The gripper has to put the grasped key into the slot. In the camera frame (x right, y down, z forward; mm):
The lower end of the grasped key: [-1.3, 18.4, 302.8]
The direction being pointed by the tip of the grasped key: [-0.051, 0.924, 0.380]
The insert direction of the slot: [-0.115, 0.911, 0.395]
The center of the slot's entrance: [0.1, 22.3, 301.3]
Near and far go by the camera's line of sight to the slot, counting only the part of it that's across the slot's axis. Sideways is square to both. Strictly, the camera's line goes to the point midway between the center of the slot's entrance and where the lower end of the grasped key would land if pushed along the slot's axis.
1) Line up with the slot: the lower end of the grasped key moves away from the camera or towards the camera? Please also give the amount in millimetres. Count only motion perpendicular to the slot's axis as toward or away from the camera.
2.8 mm towards
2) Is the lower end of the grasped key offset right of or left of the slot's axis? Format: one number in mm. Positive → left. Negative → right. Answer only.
1.9
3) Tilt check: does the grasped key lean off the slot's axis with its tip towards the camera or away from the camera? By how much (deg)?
1° towards
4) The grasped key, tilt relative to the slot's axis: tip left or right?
right
